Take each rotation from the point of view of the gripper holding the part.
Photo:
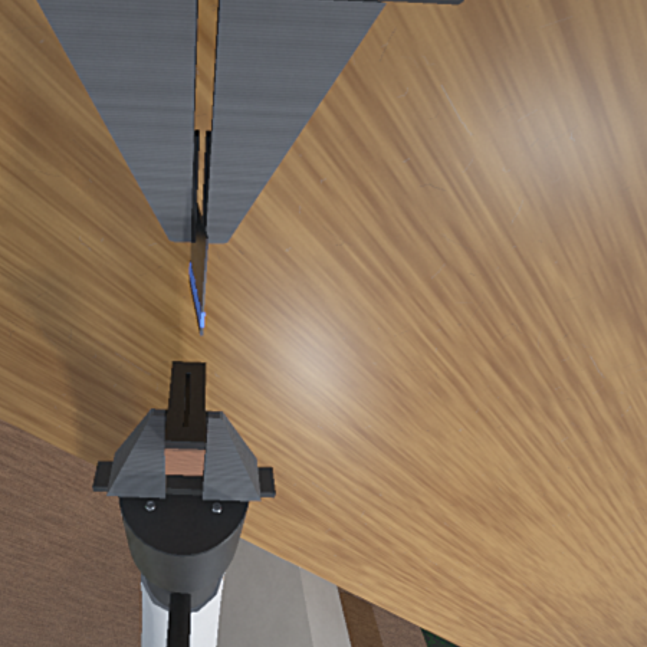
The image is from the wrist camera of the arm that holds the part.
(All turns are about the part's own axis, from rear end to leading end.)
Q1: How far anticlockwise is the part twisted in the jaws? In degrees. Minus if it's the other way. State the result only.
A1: 10
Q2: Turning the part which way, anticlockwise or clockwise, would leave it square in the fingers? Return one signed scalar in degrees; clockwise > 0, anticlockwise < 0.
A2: 10
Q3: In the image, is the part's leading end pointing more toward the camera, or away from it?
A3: away
